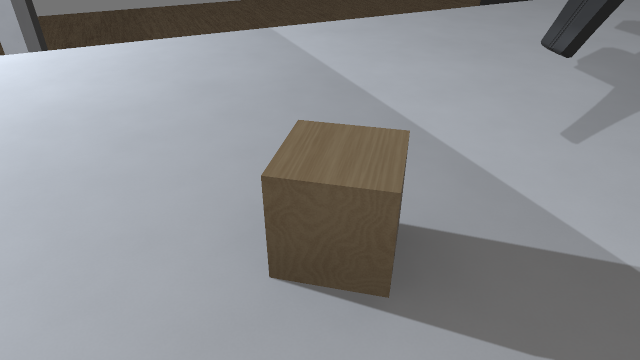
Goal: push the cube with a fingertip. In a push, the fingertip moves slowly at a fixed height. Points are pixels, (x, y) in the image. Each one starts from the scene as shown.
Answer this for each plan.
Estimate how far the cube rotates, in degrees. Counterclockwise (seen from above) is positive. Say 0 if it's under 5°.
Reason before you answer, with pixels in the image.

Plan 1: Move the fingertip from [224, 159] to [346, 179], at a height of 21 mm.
Center of mass: [340, 203]
Looking along the push, its line passes 20 mm left of the center of mass.
Pushing on the left turns it clockwise.
Answer: -52

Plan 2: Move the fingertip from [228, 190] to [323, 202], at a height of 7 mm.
Center of mass: [340, 203]
Looking along the push, its line passes 20 mm left of the center of mass.
Pushing on the left turns it clockwise.
Answer: -51

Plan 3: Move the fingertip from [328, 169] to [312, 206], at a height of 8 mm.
Center of mass: [340, 203]
Looking along the push, its line passes 15 mm right of the center of mass.
Pushing on the right turns it counterclockwise.
Answer: 10
